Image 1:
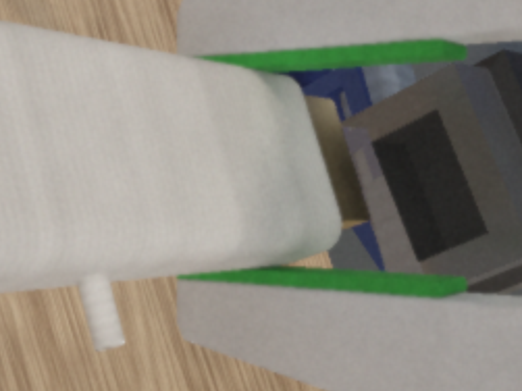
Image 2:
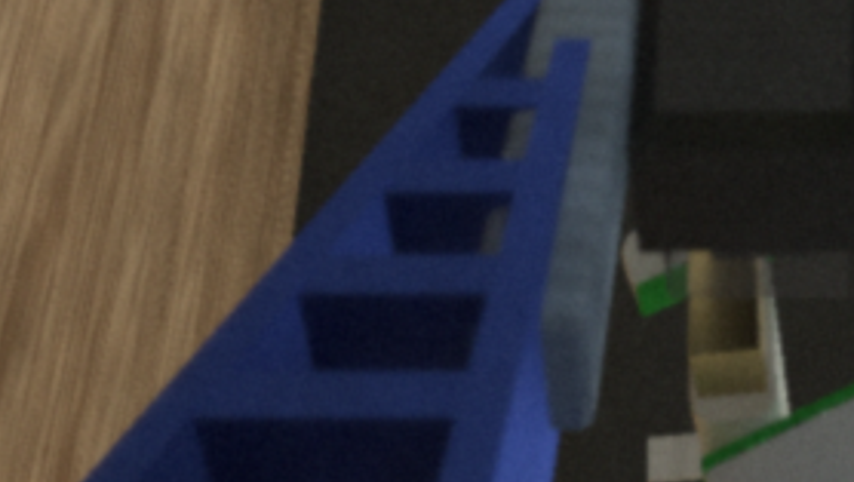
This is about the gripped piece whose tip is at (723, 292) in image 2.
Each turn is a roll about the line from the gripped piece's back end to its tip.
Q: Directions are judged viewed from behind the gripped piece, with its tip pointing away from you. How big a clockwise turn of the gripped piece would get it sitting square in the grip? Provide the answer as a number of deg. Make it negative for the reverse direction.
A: 20
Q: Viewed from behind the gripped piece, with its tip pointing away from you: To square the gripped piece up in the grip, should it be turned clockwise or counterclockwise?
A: clockwise
